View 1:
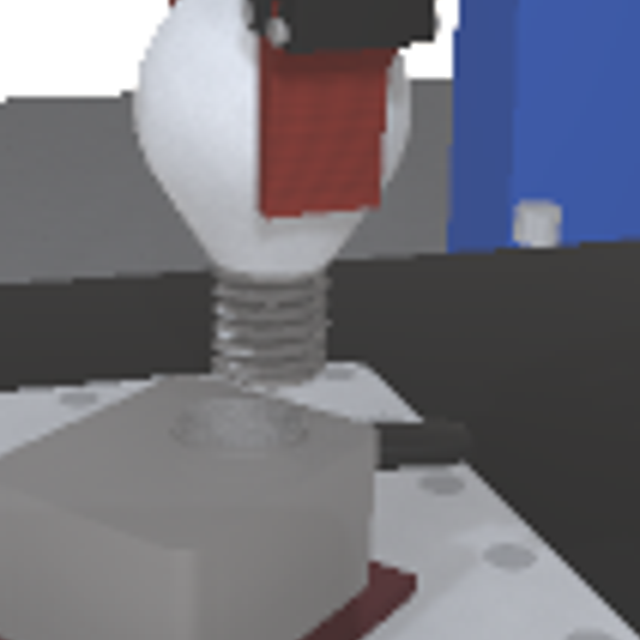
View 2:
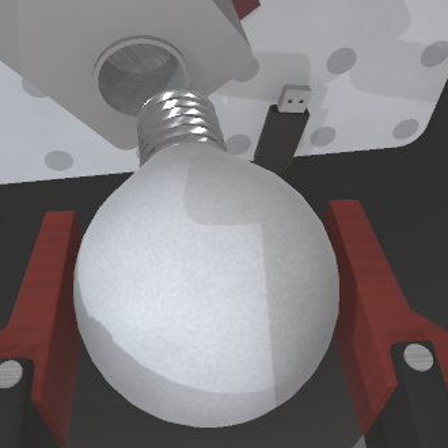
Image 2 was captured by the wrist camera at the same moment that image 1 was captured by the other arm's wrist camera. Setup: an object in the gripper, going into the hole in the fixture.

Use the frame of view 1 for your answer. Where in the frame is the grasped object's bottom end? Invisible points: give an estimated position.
[269, 368]
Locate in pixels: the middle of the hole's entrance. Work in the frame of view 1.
[240, 420]
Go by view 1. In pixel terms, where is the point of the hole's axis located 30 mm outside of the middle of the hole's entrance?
[241, 290]
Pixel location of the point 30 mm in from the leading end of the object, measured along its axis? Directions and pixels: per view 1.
[271, 239]
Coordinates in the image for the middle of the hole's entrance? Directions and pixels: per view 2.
[142, 82]
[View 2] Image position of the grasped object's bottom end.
[176, 119]
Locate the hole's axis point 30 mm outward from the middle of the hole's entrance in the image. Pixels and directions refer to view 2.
[148, 146]
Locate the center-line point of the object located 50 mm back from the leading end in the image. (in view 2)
[199, 247]
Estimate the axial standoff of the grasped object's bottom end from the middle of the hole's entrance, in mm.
8 mm
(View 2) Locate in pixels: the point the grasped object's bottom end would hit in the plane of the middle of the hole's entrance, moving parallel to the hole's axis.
[174, 104]
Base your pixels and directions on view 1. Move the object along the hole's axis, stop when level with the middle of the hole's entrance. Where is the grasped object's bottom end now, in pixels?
[268, 399]
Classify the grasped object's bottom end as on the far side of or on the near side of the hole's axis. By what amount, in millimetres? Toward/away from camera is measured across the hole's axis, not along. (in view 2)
far side, 10 mm
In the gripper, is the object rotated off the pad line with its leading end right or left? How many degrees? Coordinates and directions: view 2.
left, 6°
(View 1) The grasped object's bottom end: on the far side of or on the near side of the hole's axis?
far side
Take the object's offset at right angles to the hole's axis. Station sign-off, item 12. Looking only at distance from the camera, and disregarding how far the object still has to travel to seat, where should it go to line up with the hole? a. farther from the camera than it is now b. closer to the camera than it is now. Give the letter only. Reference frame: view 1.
b
